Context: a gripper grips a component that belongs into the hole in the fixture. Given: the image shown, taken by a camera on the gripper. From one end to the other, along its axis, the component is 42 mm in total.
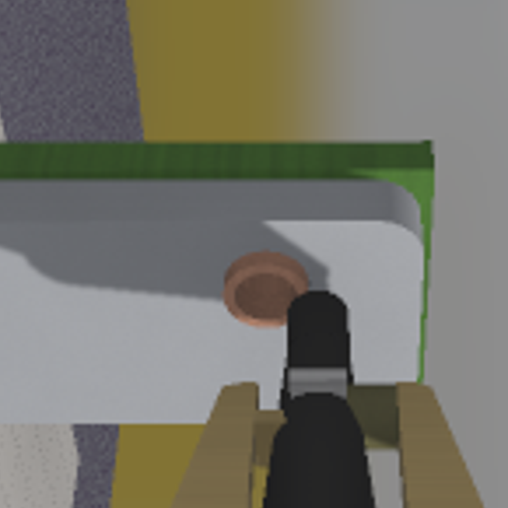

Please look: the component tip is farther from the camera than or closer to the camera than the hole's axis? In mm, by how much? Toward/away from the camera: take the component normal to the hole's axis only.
Farther, 1.9 mm
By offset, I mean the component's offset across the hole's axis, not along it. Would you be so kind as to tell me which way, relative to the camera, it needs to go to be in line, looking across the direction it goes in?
Toward the camera
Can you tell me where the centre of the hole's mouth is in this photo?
(265, 297)
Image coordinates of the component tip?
(318, 311)
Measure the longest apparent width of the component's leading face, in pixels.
58 px
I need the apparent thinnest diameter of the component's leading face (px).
42 px
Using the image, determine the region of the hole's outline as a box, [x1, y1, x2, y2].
[234, 273, 297, 320]
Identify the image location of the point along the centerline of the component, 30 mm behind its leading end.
(318, 478)
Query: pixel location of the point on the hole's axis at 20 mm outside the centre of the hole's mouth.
(261, 402)
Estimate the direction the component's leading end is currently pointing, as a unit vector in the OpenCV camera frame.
[0.00, -0.62, 0.78]
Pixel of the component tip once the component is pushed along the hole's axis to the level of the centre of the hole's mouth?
(318, 308)
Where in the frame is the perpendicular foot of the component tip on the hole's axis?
(265, 300)
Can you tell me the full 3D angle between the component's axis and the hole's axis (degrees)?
0.3 degrees
